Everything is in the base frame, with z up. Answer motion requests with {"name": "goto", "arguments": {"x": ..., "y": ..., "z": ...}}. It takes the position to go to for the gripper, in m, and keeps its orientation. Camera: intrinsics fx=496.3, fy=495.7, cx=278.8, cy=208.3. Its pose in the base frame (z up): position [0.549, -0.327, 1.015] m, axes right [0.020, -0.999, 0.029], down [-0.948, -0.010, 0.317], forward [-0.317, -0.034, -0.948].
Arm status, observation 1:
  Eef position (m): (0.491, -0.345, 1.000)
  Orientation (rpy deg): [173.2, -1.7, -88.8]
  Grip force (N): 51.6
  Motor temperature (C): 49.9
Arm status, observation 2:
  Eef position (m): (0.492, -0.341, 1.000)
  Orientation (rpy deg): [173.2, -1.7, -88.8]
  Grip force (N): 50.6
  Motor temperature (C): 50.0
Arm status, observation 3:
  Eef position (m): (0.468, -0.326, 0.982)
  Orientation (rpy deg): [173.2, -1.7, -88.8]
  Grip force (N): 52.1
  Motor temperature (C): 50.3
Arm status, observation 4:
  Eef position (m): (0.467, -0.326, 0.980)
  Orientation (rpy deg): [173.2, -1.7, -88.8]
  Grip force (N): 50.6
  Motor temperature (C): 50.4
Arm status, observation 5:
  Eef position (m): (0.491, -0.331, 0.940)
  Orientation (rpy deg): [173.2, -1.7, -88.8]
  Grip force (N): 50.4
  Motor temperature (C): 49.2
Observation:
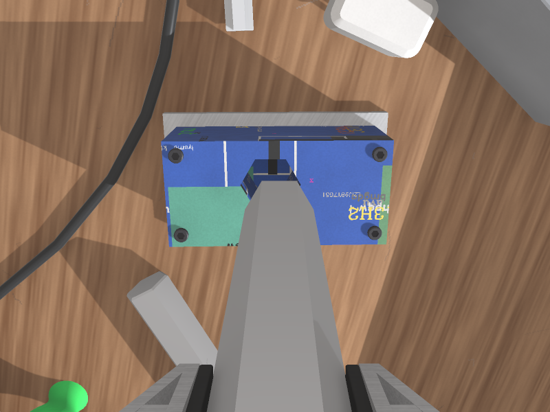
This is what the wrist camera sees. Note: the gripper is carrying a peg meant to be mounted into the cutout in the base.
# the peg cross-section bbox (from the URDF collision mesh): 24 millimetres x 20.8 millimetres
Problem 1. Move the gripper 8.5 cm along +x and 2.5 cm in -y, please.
{"name": "goto", "arguments": {"x": 0.576, "y": -0.356, "z": 0.940}}

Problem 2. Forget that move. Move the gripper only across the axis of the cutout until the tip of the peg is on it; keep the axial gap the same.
{"name": "goto", "arguments": {"x": 0.492, "y": -0.328, "z": 0.940}}

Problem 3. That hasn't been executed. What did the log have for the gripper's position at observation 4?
(0.467, -0.326, 0.980)
